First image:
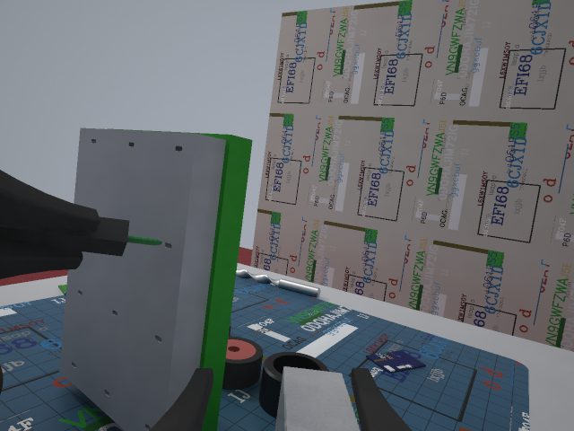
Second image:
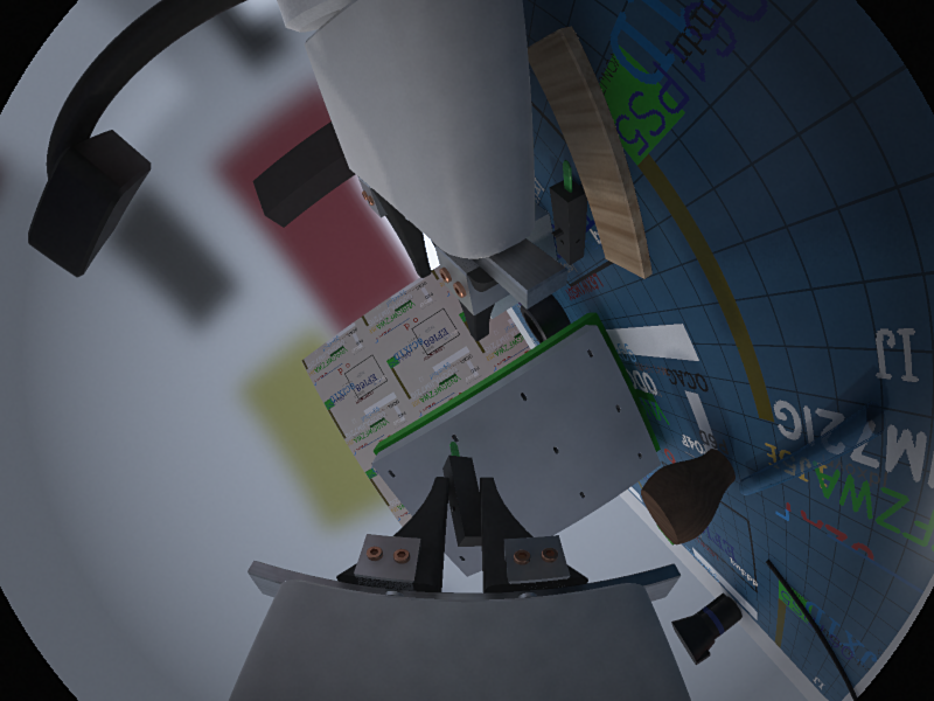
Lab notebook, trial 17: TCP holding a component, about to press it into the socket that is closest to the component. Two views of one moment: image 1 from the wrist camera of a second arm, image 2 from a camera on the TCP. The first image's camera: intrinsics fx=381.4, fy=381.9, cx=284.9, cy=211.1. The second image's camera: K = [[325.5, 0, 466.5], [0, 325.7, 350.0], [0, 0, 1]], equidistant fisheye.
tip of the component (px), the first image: [161, 243]
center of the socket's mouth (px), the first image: [168, 245]
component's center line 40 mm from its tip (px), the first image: [43, 228]
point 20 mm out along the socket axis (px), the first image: [121, 248]
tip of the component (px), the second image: [453, 442]
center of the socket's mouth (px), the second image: [455, 438]
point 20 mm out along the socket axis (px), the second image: [453, 454]
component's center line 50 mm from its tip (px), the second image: [472, 534]
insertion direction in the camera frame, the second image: [-0.01, -0.10, 1.00]
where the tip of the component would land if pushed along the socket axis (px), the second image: [453, 439]
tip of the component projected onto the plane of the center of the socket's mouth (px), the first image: [168, 242]
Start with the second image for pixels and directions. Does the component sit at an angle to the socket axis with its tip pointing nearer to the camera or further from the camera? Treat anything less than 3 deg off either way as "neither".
nearer
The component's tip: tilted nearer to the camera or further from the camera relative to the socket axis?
nearer
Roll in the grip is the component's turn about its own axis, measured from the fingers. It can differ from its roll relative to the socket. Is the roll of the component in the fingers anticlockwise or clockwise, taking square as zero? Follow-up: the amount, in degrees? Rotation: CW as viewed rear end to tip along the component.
Hard to tell from this view: probably between 46 deg clockwise and 16 deg clockwise. A closer look or another angle would help.
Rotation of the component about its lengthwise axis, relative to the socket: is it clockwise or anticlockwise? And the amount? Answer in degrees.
Hard to tell from this view: probably between 35 deg anticlockwise and 65 deg anticlockwise. I'd look again from closer, or from another side.
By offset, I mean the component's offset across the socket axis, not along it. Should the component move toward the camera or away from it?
toward
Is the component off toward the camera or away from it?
away
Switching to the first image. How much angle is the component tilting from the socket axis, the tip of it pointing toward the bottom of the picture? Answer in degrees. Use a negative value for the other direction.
+11
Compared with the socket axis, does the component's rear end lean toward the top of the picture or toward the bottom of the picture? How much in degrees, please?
up, 11 deg
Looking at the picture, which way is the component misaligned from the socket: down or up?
Up
